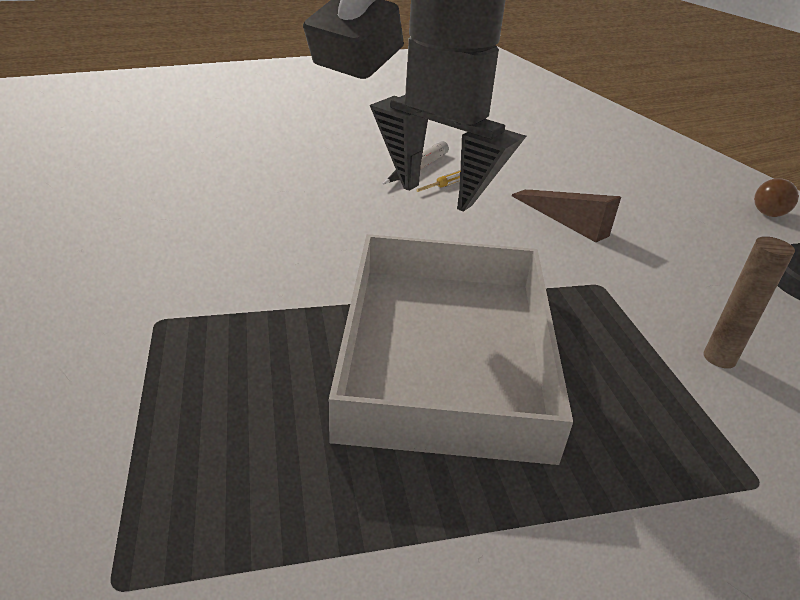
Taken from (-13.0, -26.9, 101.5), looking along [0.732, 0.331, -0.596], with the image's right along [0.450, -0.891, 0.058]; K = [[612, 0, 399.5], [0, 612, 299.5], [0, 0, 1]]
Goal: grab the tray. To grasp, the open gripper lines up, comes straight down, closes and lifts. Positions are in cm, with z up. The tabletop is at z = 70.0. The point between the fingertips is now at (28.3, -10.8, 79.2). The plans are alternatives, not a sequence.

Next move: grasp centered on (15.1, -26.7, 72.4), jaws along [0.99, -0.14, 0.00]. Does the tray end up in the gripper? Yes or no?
No

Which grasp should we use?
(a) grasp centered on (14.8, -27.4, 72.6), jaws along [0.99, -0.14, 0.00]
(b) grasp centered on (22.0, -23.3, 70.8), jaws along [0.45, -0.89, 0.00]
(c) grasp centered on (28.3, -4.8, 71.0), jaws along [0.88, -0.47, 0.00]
(b)

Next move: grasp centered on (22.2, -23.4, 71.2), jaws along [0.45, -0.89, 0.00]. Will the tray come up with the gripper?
Yes

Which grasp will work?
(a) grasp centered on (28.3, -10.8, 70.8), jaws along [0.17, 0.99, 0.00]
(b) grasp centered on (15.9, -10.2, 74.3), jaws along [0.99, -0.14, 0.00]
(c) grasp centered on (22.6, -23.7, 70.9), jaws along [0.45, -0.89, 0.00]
(c)

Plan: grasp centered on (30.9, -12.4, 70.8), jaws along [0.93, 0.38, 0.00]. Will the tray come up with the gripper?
Yes

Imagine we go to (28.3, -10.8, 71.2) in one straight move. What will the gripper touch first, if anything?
The tray

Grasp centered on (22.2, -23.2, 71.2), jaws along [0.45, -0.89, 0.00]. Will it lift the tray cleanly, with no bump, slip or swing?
Yes.

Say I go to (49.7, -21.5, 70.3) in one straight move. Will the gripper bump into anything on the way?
Yes.

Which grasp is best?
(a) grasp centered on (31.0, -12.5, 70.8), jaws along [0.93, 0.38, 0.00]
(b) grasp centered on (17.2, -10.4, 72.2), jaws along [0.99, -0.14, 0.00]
(a)

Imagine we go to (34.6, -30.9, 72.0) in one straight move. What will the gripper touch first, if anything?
The cylinder
